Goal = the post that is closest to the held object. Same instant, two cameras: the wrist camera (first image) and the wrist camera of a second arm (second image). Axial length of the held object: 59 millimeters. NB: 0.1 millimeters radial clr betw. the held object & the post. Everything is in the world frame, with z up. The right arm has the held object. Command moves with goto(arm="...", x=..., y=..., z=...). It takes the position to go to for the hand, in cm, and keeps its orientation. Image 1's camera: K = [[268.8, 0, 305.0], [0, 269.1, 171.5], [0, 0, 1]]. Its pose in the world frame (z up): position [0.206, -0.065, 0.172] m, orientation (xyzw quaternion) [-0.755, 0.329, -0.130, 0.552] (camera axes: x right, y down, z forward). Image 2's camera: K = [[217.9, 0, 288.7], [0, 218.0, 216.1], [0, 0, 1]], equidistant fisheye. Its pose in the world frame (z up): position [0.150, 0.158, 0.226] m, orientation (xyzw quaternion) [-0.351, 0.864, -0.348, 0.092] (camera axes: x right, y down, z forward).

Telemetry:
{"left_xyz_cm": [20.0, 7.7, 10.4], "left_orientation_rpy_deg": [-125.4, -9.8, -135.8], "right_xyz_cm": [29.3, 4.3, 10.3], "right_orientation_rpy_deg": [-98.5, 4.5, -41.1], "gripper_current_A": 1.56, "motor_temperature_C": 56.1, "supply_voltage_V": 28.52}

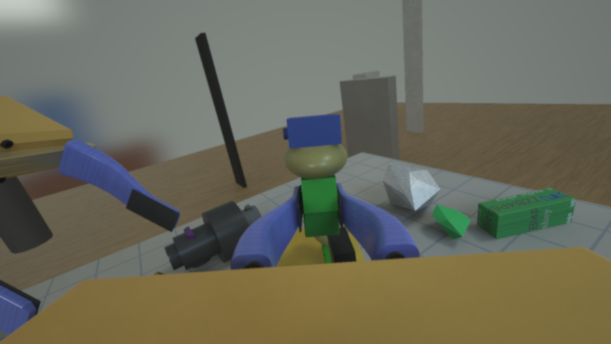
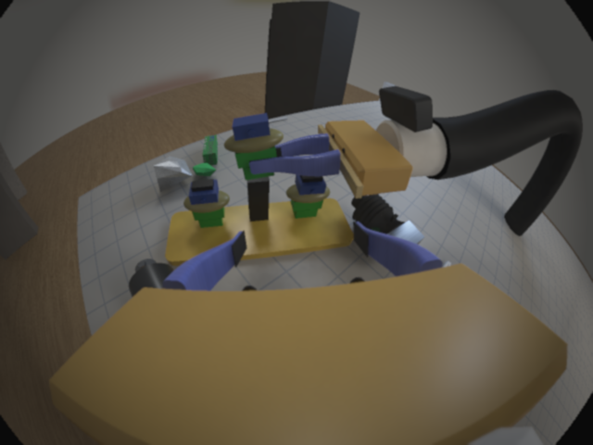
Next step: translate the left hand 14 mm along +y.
goto(arm="left", x=20.0, y=9.1, z=10.4)
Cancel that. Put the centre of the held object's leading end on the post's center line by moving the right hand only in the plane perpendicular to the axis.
goto(arm="right", x=30.1, y=3.8, z=10.3)
